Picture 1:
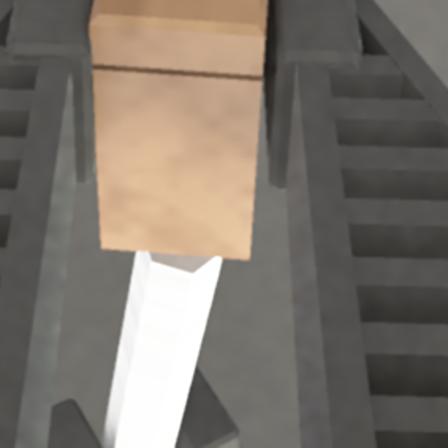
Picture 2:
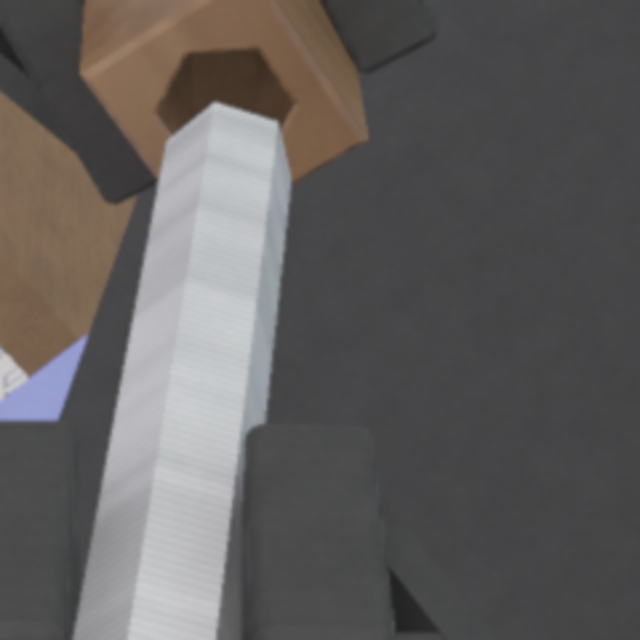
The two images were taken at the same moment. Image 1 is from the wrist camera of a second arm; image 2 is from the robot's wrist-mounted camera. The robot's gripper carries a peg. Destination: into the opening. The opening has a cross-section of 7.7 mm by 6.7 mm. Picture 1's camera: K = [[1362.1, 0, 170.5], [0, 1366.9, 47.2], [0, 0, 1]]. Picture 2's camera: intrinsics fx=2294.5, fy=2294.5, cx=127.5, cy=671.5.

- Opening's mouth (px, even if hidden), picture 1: (182, 194)
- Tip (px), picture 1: (182, 239)
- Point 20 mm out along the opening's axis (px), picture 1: (180, 339)
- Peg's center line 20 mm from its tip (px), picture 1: (153, 369)
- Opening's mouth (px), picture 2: (225, 110)
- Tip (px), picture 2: (229, 160)
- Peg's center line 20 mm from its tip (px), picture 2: (196, 380)
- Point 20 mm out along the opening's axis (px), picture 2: (233, 288)
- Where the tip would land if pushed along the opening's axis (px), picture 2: (226, 112)
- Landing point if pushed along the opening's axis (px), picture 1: (182, 192)

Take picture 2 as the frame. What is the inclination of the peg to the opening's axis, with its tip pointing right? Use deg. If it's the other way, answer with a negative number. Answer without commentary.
5.8

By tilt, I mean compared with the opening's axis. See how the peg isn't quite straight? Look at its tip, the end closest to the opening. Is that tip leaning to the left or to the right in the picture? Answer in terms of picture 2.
Right

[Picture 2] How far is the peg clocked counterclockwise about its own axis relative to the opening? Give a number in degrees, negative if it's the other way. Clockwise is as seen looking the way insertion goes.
-20.5

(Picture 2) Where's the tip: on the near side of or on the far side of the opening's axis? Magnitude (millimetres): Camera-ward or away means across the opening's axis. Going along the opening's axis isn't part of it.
Far side, 0.1 mm

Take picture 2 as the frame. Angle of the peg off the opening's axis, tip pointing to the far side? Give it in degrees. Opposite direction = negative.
-4.1

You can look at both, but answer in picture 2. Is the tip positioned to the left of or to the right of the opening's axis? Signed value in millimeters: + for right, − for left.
0.1

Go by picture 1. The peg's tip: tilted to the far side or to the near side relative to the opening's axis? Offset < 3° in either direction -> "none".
none

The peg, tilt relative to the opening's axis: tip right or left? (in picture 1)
Right
